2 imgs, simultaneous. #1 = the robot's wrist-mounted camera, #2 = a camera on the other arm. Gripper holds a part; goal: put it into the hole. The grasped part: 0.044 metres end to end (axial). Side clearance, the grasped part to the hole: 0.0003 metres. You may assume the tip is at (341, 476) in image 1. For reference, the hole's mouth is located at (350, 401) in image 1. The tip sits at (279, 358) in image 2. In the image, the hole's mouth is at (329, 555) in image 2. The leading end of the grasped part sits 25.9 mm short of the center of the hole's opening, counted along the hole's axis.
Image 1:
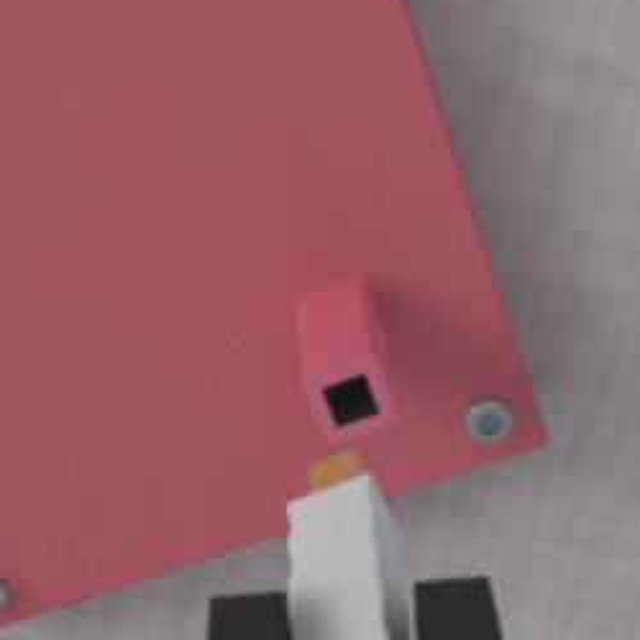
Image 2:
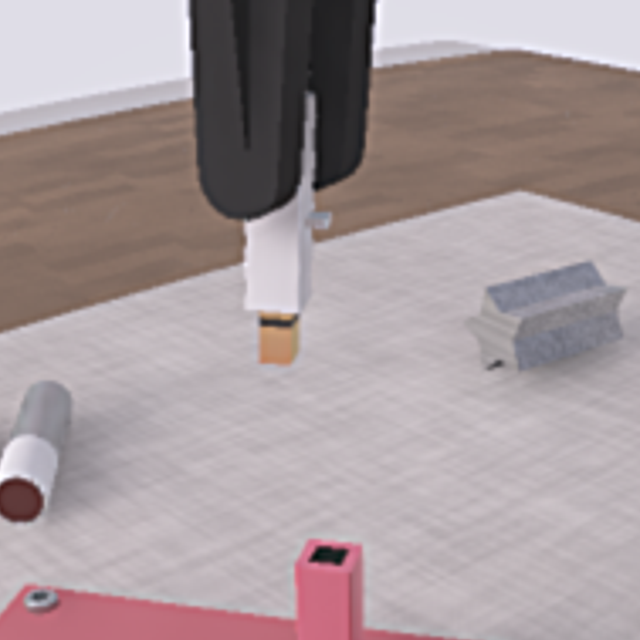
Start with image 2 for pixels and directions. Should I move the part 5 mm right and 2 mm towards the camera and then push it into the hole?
No. Swing the part's rear end 2.1° left, pivoting on its tip. Roll it 2.8° clockwise, as seen from its rear end. Then make that move, and slide it straight in.

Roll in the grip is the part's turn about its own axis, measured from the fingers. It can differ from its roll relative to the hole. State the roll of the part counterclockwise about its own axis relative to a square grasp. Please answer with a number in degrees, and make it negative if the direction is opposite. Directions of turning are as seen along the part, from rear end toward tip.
18.7
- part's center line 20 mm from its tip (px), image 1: (351, 618)
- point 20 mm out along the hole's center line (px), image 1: (361, 499)
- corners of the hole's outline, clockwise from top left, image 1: (320, 388), (365, 372), (380, 413), (336, 428)
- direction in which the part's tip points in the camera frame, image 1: [-0.07, -0.57, 0.82]
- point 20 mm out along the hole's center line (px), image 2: (325, 408)
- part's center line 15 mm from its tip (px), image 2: (279, 236)
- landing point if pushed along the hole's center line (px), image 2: (286, 550)
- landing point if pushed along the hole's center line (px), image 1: (330, 349)

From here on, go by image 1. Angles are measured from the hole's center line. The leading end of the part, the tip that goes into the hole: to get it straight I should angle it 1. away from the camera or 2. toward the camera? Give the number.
1

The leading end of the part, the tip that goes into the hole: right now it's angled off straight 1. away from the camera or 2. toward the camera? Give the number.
2

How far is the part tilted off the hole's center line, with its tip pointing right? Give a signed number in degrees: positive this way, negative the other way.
0.4

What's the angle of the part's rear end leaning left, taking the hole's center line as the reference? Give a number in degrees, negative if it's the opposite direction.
0.4
